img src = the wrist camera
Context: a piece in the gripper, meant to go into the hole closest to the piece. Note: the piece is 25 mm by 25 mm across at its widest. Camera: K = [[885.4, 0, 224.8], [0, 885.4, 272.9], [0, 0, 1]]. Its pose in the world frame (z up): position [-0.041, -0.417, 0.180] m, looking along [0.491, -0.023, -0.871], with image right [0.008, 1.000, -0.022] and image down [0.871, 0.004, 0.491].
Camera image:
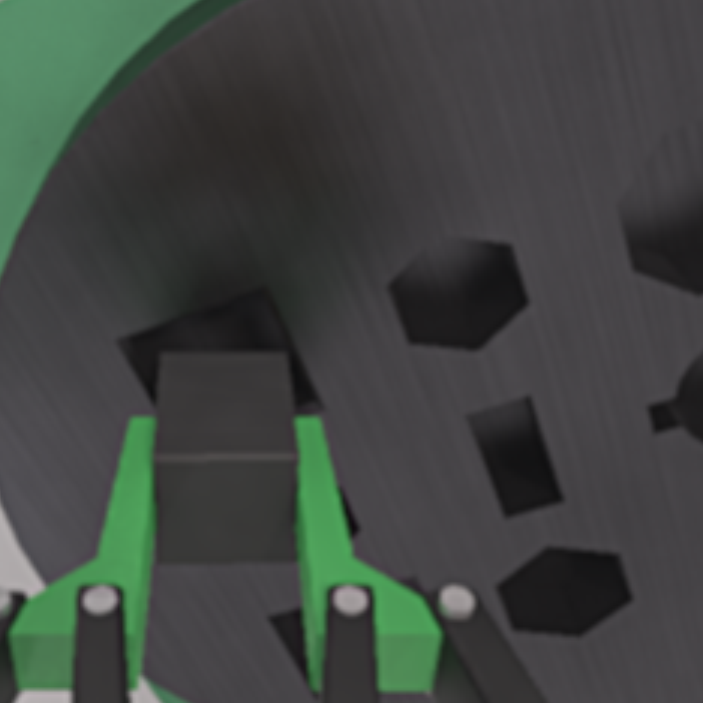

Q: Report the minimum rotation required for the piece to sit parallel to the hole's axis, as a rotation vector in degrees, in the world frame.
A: [2, 2, 0]
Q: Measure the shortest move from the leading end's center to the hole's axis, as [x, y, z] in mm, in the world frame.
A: [-5.9, -0.3, 0.0]
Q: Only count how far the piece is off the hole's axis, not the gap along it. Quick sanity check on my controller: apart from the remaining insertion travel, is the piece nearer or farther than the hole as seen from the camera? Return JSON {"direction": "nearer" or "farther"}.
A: {"direction": "farther"}
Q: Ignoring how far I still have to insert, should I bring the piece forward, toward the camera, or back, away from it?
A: I should bring it forward.
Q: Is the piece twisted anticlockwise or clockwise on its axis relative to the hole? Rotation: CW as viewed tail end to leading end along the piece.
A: Clockwise
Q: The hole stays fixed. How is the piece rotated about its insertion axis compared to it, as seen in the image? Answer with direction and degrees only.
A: clockwise 23.5 degrees
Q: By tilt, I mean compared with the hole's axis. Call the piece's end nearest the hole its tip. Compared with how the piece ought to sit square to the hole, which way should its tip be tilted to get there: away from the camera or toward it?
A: Toward it
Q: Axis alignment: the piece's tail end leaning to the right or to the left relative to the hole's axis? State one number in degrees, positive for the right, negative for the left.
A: 1.9
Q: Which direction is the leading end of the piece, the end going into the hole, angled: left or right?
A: left
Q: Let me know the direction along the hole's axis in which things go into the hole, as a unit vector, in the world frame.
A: [0.00, 0.00, -1.00]
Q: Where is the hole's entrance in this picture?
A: [222, 376]
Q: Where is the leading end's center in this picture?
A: [223, 402]
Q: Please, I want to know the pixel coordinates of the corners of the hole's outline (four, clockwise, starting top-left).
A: [125, 343], [261, 295], [315, 407], [187, 448]
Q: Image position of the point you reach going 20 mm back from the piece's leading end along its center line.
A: [225, 465]
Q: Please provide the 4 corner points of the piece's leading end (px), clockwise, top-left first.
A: [165, 354], [282, 353], [279, 447], [168, 448]
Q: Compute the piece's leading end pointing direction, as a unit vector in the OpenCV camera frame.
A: [-0.01, -0.46, 0.89]
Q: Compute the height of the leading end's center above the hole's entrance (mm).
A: 1
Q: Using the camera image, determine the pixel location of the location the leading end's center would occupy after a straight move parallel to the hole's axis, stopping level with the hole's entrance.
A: [223, 399]
